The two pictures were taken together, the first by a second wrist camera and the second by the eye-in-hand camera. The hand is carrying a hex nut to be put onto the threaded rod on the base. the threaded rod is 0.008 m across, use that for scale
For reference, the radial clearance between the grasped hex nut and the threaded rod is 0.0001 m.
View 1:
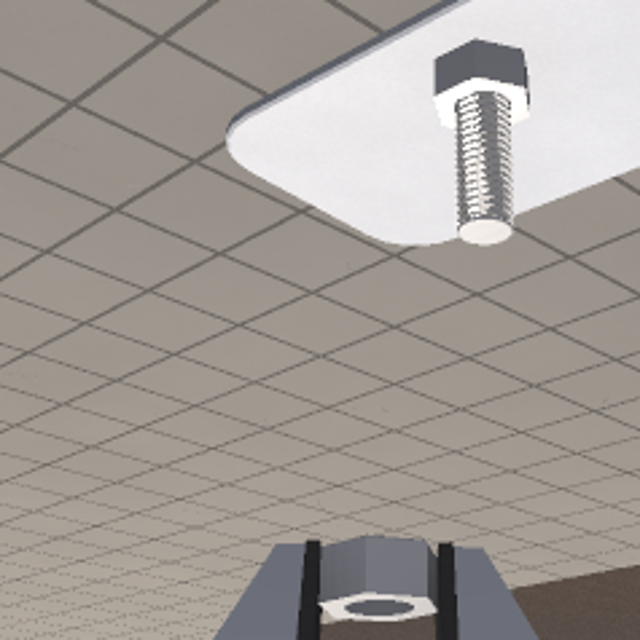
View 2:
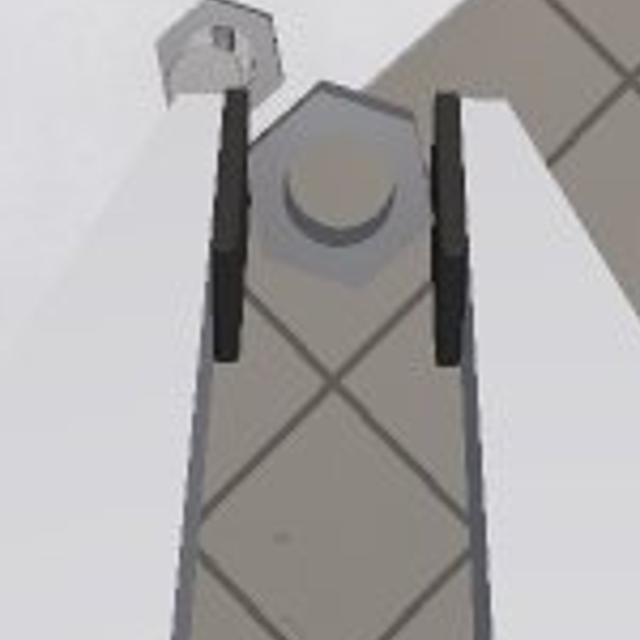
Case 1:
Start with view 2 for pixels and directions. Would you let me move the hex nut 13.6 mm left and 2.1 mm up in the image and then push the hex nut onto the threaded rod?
Yes. It's already straight, so go ahead.
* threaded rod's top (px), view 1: [485, 232]
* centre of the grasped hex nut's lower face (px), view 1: [379, 551]
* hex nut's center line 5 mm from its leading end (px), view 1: [379, 592]
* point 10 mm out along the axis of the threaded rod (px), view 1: [486, 298]
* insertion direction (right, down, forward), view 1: [0.02, -0.90, 0.43]
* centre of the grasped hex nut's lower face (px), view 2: [341, 173]
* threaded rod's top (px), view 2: [205, 83]
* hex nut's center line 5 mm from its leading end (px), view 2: [339, 186]
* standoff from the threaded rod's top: 44.7 mm
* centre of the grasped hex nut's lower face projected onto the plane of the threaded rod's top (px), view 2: [342, 104]
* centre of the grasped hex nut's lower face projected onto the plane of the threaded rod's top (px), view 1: [385, 224]

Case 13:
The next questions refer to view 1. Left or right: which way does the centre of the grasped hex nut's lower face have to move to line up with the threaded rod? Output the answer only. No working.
right

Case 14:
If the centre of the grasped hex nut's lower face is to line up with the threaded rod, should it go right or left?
right
